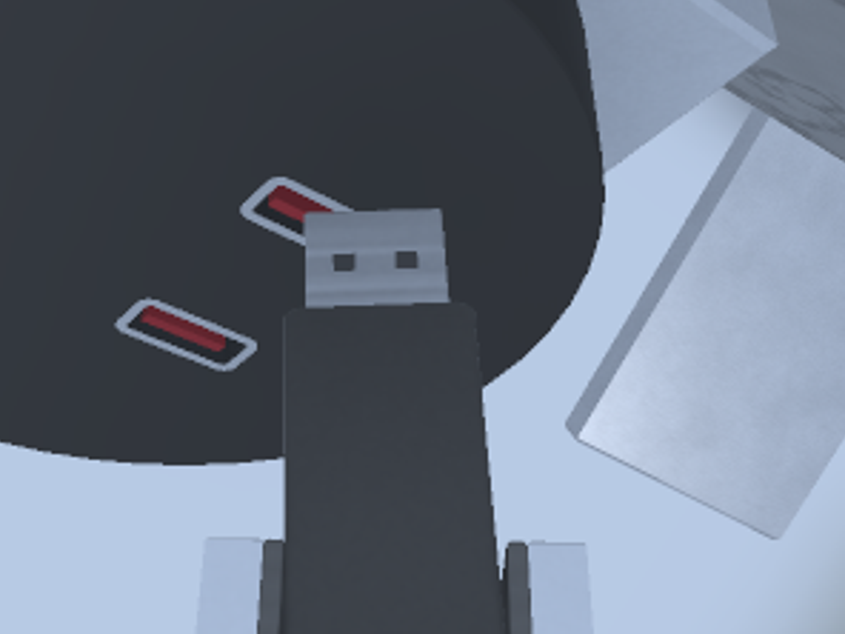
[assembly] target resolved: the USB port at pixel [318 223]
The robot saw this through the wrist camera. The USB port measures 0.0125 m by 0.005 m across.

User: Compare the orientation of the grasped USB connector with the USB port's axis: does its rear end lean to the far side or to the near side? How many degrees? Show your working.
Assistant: If it were straight, the grasped USB connector would be seen about 50° from end-on
It's seen about 52° from end-on
Its rear end leans 52 - 50 = 2° to the far side, so its tip points to the near side
Final answer: 2° to the far side
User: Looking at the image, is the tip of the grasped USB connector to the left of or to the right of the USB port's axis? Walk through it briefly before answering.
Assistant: Tip at (373, 224), USB port at (318, 223)
Gap along the axis ≈ 6.7 mm
Pushed straight in, it lands at (372, 168)
Its miss has a component of 54.0 px right
Scale that way ≈ 10.69 px/mm
Offset = 54.0 / 10.69 = 5.1 mm
Final answer: Right
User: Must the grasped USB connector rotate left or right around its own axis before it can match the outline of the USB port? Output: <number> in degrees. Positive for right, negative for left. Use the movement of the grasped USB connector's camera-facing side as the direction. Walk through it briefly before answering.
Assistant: Across its tip, its midline runs from (305, 227) to (440, 222)
Matched to the USB port, that would run from (318, 200) to (425, 248)
So it's rolled about 38° left
Final answer: +38
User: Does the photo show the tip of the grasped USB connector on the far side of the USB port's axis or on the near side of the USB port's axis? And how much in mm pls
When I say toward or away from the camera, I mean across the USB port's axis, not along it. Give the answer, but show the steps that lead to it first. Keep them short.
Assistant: Tip at (373, 224), USB port at (318, 223)
Gap along the axis ≈ 6.7 mm
Pushed straight in, it lands at (372, 168)
Its miss has a component of 55.0 px to the near side
Scale that way ≈ 7.01 px/mm
Offset = 55.0 / 7.01 = 7.8 mm
Final answer: 7.8 mm to the near side
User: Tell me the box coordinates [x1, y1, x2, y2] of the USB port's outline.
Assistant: [249, 183, 385, 260]
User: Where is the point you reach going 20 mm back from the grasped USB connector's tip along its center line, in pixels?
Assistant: (382, 419)
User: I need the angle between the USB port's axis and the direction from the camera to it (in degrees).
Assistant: 50
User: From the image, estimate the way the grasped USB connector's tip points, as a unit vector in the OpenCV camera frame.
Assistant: [-0.05, -0.83, 0.55]
